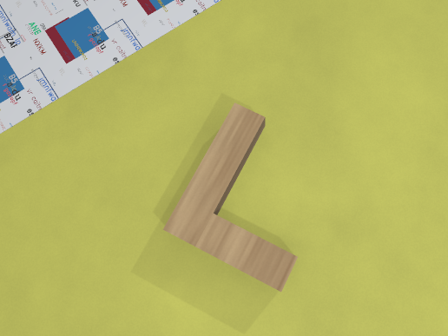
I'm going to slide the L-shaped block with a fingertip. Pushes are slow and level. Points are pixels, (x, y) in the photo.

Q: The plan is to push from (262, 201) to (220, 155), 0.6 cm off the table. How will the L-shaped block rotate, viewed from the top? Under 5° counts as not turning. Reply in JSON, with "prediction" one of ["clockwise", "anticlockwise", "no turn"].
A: {"prediction": "anticlockwise"}
